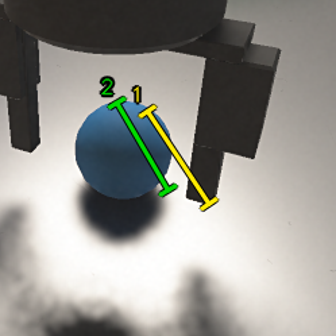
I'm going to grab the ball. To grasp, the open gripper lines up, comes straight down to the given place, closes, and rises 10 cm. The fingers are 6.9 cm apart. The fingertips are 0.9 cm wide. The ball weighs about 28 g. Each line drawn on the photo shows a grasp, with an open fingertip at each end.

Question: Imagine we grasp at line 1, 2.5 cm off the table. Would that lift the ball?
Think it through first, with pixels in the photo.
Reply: Open fingertips: (147, 111) and (209, 203)
Way in: clear.
The fingers overlap it by 1.2 cm from their tips.
They only catch its edge, so the first finger pushes it aside.
Answer: No
